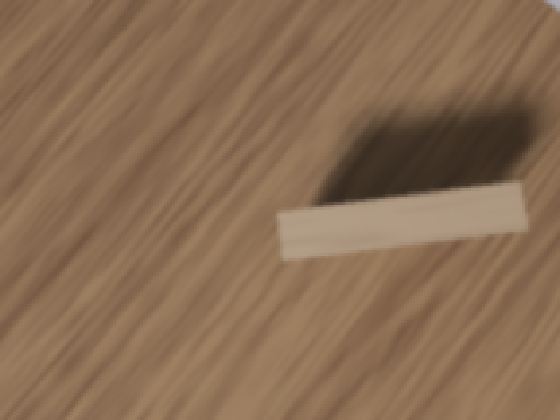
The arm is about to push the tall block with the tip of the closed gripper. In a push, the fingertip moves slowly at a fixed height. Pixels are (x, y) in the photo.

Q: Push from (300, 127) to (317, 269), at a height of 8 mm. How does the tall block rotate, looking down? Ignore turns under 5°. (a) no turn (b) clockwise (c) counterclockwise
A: c
